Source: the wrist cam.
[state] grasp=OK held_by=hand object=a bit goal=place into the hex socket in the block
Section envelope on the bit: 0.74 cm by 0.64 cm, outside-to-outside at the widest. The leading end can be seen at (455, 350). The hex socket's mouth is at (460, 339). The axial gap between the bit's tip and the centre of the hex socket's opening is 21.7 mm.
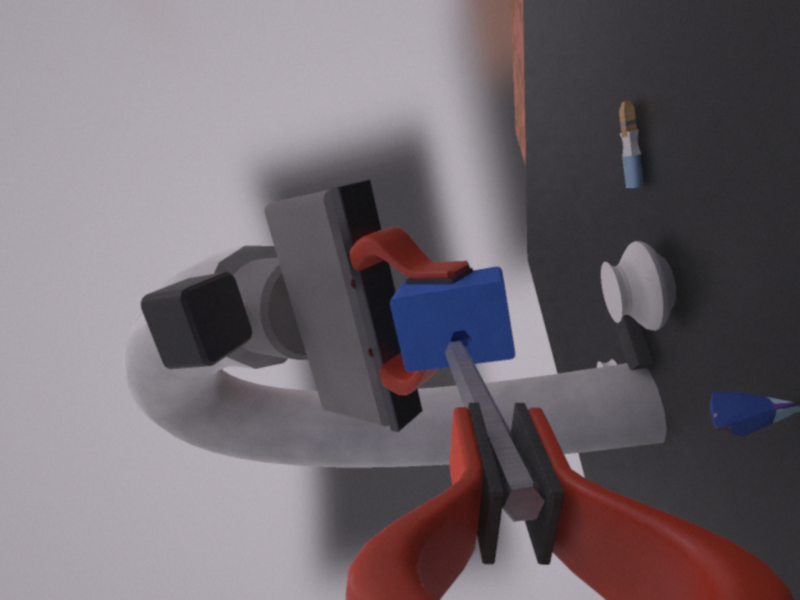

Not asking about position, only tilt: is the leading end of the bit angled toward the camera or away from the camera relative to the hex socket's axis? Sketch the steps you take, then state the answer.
Leading end at (455, 350)
50 mm back along its center line: (484, 414)
If it were straight, that would be at (444, 439)
The difference has a component of 27.6 px toward the camera
At about 3.8 px/mm, that's 27.6 / 3.8 = 7.3 mm
Its tail end leans asin(7.3 / 50) = 8° that way, so its leading end points away from the camera
Answer: away
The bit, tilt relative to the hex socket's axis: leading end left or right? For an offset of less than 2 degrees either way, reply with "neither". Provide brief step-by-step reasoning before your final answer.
Leading end at (455, 350)
50 mm back along its center line: (484, 414)
If it were straight, that would be at (444, 439)
The difference has a component of 36.7 px right
At about 4.47 px/mm, that's 36.7 / 4.47 = 8.2 mm
Its tail end leans asin(8.2 / 50) = 9° that way, so its leading end points left
Answer: left
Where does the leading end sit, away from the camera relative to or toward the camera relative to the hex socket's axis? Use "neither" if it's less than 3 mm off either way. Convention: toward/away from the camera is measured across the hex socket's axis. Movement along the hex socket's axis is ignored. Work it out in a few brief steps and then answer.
Leading end at (455, 350), hex socket at (460, 339)
Gap along the axis ≈ 21.7 mm
Pushed straight in, it lands at (458, 327)
Its miss has a component of 11.5 px toward the camera
Scale that way ≈ 2.45 px/mm
Offset = 11.5 / 2.45 = 4.7 mm
Answer: toward
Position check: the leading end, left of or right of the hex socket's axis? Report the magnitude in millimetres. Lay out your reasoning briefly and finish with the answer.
Leading end at (455, 350), hex socket at (460, 339)
Gap along the axis ≈ 21.7 mm
Pushed straight in, it lands at (458, 327)
Its miss has a component of 3.4 px left
Scale that way ≈ 2.67 px/mm
Offset = 3.4 / 2.67 = 1.3 mm
Answer: 1.3 mm left
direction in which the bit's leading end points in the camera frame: [0.00, -0.19, 0.98]
